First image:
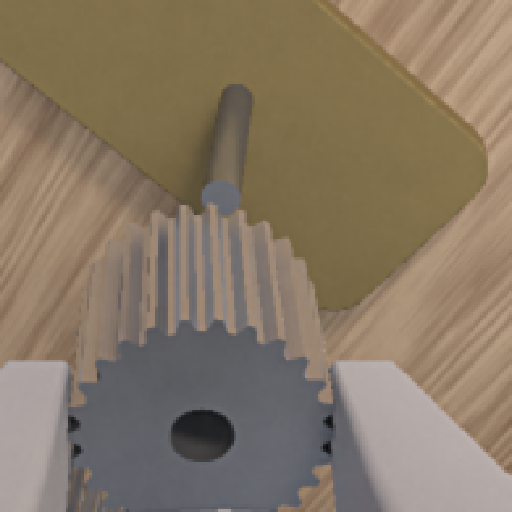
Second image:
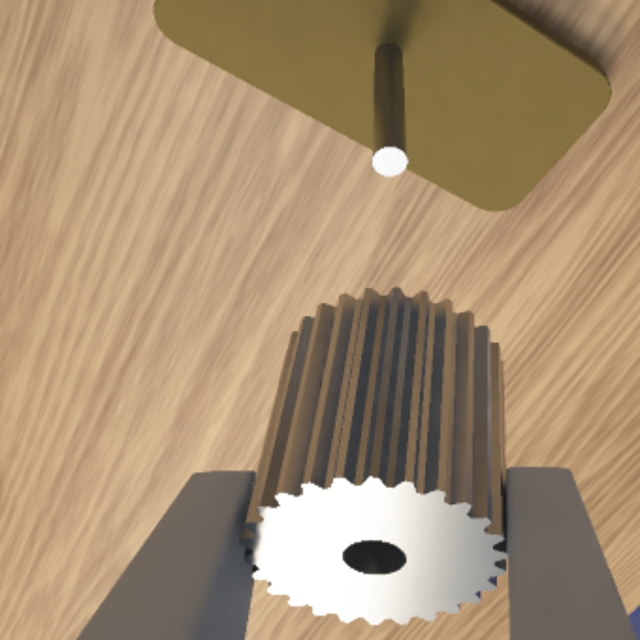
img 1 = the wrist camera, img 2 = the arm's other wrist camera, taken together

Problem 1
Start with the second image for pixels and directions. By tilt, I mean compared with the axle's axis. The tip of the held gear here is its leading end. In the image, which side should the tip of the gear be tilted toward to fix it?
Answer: Left

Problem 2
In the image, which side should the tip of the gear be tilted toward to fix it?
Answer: Left

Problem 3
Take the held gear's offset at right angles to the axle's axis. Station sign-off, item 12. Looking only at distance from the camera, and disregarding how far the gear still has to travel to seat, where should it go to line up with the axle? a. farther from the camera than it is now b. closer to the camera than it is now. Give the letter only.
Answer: b
